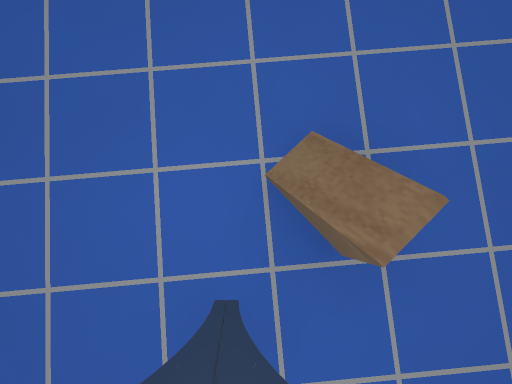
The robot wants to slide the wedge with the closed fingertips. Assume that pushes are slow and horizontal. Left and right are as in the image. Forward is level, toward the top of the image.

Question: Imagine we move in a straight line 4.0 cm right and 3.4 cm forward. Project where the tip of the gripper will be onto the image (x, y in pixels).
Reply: [330, 216]

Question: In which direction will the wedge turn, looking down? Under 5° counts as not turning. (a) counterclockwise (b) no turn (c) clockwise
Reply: b

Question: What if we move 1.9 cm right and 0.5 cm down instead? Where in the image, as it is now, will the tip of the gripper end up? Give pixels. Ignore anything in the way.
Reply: [276, 303]
